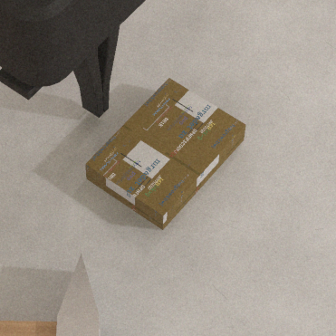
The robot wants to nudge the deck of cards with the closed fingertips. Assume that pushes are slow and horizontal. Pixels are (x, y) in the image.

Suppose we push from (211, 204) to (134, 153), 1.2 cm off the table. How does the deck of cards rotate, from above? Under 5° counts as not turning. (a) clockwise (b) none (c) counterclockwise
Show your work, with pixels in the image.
In the image, it goes mostly left.
The center of mass is at (166, 151).
The push's line passes below the center of mass.
Pushing left, below the center of mass, turns it clockwise.
Answer: a
